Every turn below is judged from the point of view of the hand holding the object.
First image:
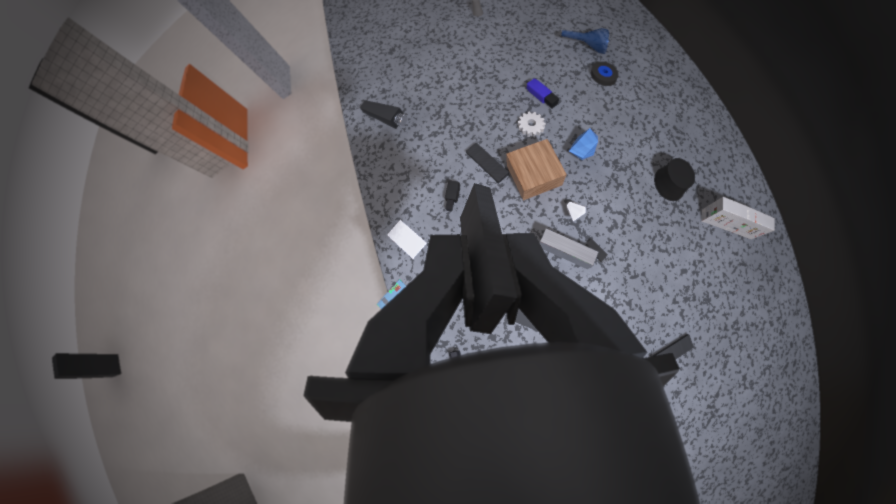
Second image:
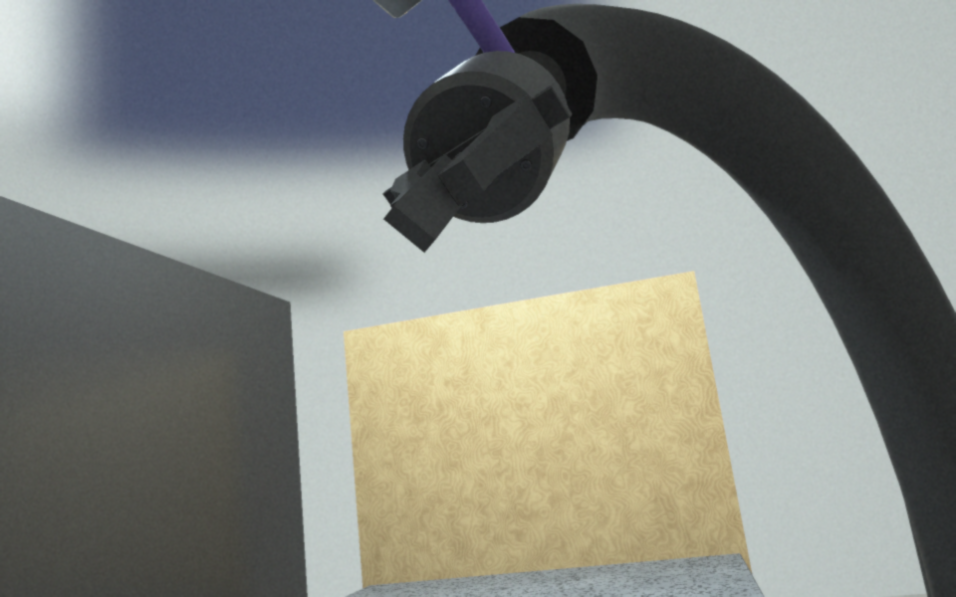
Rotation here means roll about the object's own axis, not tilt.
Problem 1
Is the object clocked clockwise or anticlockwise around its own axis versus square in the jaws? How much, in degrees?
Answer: 18° clockwise
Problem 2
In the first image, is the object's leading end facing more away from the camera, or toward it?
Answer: Away
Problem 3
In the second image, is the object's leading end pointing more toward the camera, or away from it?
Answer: Toward
